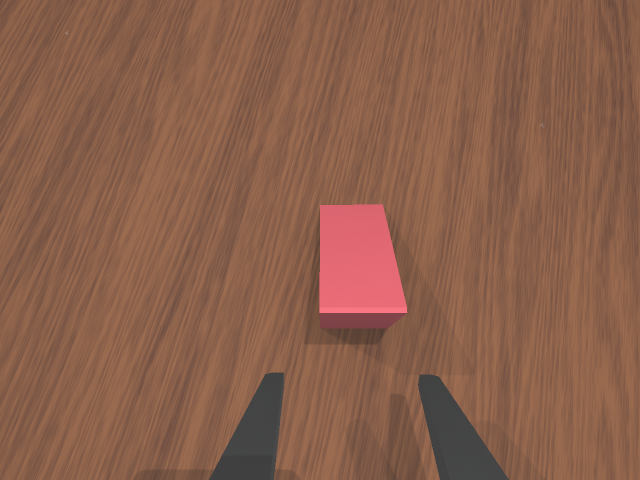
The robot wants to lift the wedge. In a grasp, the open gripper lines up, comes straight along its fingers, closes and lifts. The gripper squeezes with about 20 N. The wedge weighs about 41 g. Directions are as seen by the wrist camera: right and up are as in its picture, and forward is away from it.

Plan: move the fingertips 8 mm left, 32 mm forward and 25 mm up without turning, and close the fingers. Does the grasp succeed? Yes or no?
No

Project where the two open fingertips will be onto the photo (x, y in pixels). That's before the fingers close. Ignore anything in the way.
[270, 293] and [381, 295]

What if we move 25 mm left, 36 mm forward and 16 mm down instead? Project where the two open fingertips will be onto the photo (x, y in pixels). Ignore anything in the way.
[232, 388] and [340, 389]

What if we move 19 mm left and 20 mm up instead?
[230, 321] and [365, 323]

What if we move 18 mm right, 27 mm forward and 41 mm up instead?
[333, 256] and [447, 258]

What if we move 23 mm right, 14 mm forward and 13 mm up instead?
[347, 333] and [470, 334]

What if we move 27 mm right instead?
[360, 377] and [495, 379]
